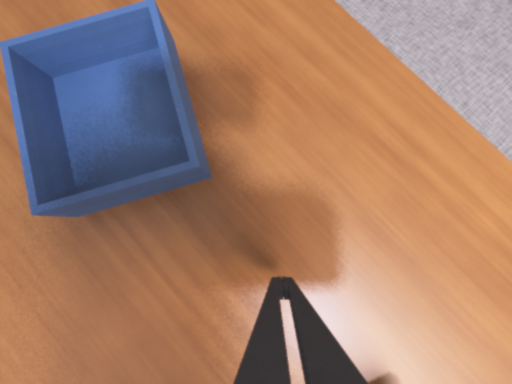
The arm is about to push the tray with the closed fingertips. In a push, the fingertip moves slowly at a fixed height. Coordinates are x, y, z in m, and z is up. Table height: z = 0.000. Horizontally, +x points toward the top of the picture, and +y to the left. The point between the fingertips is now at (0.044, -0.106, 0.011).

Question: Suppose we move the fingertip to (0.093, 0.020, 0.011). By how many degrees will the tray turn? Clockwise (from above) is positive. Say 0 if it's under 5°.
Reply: 15

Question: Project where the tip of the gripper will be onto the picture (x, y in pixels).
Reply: (65, 193)

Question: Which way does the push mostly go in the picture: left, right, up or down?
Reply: left

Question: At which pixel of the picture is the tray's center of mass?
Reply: (118, 118)

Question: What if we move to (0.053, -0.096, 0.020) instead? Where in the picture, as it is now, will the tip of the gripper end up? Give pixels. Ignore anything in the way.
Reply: (262, 267)

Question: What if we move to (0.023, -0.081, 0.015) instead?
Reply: (234, 323)

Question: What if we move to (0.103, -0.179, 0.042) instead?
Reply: (446, 163)

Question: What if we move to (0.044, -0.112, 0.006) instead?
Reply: (291, 279)
